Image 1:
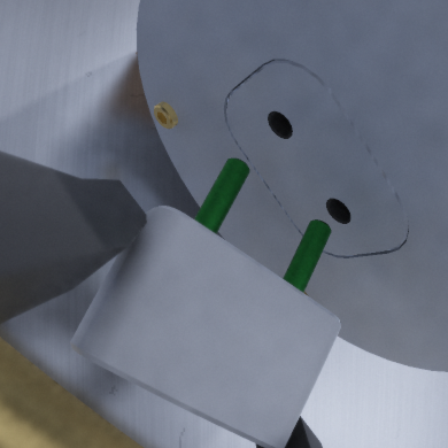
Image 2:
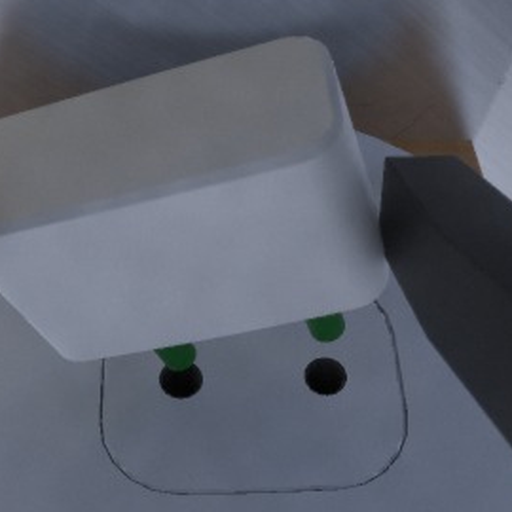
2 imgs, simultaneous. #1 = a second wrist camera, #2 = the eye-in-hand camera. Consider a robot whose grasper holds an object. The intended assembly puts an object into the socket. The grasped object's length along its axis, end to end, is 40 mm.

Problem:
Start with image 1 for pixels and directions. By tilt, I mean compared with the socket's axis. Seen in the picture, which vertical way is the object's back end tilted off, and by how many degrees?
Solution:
Down, 20°

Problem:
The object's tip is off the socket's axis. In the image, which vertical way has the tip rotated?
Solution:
Up

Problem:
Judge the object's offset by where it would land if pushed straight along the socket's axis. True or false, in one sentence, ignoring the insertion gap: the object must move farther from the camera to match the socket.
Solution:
False, it must not move farther from the camera.

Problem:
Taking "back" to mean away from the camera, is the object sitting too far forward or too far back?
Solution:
too far back

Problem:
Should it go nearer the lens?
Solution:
Yes

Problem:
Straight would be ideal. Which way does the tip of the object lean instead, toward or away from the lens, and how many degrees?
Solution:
Toward the lens, 5°

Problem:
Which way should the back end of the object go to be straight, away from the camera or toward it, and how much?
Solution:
Toward the camera, 5 degrees.

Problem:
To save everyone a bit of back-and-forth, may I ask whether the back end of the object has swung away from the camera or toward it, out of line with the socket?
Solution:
Away
